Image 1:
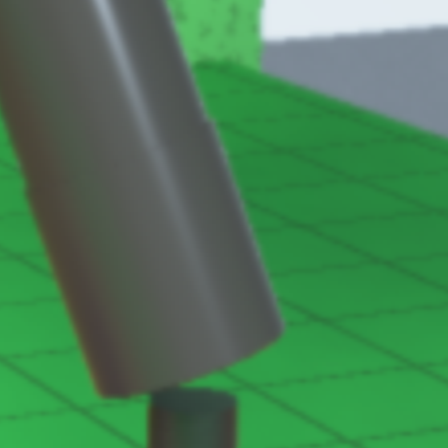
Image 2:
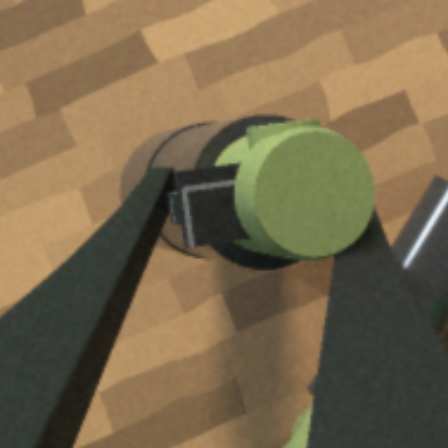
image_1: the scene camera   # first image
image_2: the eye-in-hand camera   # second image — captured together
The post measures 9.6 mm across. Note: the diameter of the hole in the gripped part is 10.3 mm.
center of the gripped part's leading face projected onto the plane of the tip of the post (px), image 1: (189, 403)
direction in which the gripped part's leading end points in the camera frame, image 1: [0.36, 0.91, 0.19]
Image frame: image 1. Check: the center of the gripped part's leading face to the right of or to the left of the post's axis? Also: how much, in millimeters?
left, 0.4 mm
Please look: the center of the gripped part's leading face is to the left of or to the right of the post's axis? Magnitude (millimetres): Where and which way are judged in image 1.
left, 0.4 mm
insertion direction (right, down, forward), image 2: [0.00, 0.04, 1.00]
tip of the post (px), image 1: (193, 399)
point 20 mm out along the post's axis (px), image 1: (200, 213)
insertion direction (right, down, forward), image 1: [0.02, 0.94, 0.35]
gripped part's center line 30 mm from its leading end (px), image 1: (94, 92)
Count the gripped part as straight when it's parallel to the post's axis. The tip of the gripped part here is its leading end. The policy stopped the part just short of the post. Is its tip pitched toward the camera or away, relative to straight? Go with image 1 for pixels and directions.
Its tip is pitched toward the camera.
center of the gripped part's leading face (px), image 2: (182, 189)
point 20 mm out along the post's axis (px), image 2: (162, 197)
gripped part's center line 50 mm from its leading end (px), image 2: (256, 191)
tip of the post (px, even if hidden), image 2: (186, 198)
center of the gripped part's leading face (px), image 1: (191, 363)
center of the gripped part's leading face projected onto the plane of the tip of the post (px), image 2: (187, 190)
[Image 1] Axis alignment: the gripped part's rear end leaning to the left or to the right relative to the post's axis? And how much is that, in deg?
left, 21.2°
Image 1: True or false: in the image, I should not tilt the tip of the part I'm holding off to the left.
False
